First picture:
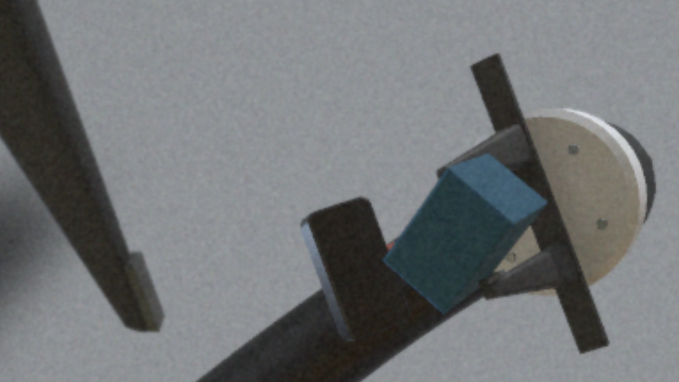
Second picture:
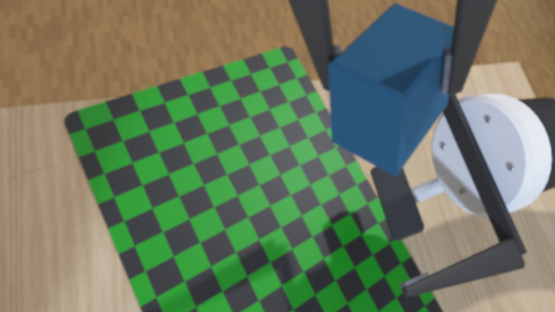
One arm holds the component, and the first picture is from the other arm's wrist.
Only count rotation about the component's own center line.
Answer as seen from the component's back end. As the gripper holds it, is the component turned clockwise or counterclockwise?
clockwise

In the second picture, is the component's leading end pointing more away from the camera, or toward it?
away
